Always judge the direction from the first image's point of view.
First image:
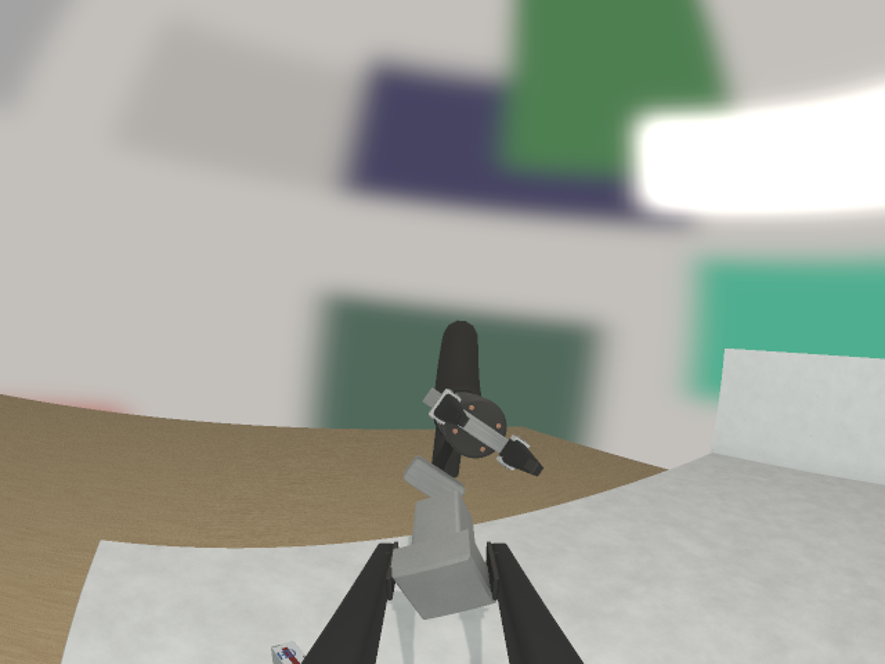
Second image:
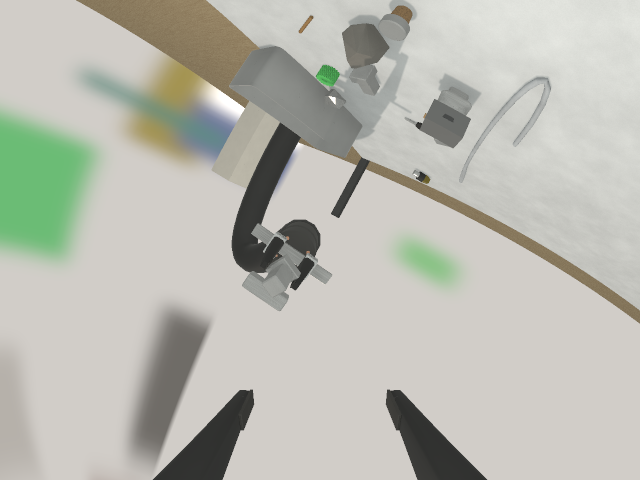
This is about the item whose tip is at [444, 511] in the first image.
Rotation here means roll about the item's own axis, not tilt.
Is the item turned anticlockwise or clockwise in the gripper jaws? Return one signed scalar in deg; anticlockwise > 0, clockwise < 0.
22

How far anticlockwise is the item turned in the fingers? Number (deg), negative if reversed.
22

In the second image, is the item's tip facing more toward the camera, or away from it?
toward
